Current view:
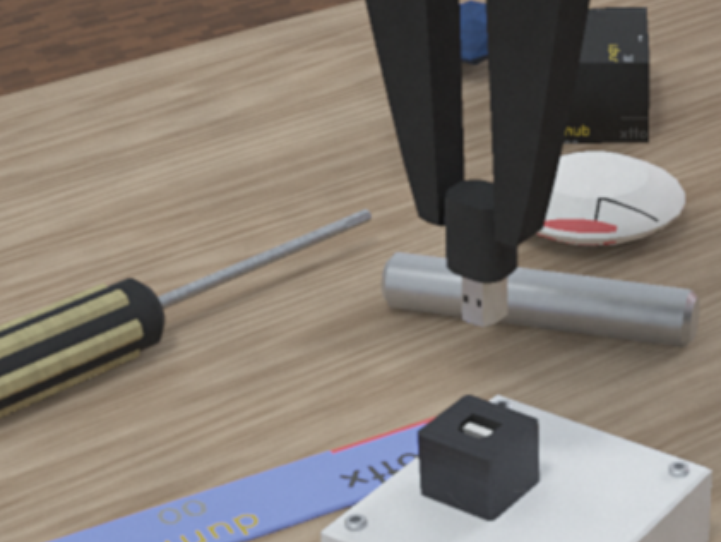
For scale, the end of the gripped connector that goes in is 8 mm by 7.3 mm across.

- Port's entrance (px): (478, 426)
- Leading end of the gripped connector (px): (482, 317)
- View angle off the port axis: 57°
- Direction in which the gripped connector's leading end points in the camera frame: [0.00, 0.85, 0.53]
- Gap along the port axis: 26.1 mm
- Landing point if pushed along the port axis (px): (486, 419)
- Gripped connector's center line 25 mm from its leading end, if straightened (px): (479, 212)

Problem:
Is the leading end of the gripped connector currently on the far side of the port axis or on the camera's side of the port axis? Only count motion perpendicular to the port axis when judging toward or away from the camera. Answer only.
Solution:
Far side

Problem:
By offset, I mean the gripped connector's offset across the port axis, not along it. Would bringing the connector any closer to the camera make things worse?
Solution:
No
